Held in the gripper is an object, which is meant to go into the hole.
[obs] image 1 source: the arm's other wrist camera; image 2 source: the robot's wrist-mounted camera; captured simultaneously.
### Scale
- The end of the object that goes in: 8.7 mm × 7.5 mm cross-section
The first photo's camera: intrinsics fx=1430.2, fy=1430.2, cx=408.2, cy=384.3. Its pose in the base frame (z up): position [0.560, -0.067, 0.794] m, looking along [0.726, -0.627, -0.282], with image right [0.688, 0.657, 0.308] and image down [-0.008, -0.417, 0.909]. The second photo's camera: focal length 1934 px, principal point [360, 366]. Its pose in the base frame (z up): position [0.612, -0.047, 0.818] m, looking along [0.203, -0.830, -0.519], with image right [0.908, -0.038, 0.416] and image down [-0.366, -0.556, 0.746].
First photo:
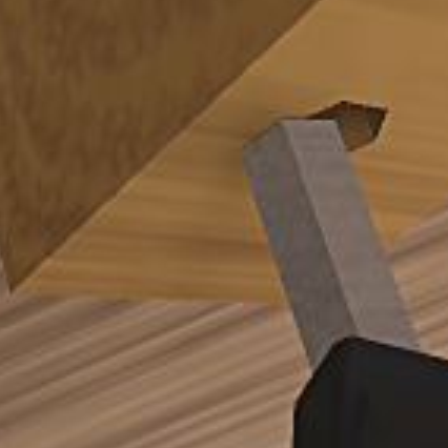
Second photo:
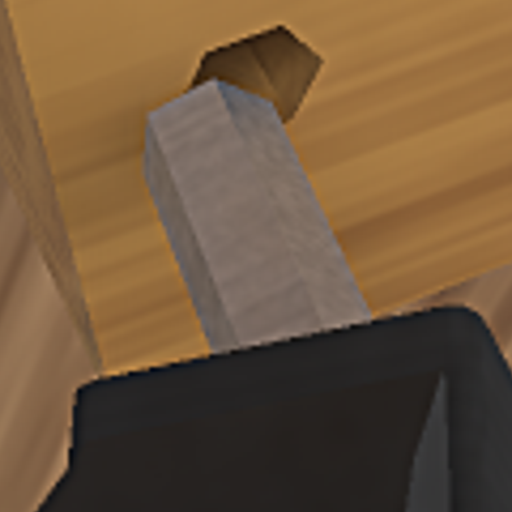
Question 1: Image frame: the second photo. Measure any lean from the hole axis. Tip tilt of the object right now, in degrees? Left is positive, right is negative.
-4°
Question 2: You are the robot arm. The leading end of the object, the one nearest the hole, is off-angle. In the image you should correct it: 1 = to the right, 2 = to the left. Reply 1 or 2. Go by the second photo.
2
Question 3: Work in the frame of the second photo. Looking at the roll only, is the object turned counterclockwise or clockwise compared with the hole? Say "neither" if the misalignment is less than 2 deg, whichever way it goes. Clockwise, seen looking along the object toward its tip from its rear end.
Counterclockwise
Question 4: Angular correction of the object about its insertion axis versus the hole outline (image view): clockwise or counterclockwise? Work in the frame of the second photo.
clockwise
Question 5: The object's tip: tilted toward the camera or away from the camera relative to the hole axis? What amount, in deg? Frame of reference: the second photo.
Away, 8 deg
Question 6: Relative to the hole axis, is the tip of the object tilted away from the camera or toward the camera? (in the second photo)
Away
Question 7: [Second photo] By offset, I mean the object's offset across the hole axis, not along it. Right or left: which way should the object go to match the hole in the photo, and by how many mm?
Right, 4 mm
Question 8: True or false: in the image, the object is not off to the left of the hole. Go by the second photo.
False
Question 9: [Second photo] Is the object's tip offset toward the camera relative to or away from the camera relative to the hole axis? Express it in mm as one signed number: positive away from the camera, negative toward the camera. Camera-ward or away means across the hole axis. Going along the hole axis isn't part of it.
+1
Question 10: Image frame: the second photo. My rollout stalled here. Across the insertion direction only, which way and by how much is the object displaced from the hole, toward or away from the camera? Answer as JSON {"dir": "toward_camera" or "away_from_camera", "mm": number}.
{"dir": "away_from_camera", "mm": 1}
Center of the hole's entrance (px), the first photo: [331, 134]
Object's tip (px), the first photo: [289, 147]
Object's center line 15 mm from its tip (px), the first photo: [348, 312]
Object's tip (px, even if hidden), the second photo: [204, 131]
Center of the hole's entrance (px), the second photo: [250, 87]
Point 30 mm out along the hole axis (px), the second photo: [478, 484]
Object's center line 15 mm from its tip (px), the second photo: [279, 307]
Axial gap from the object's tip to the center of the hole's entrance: 1 mm
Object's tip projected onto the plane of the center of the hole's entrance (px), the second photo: [200, 123]
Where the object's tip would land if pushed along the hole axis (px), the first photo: [287, 139]
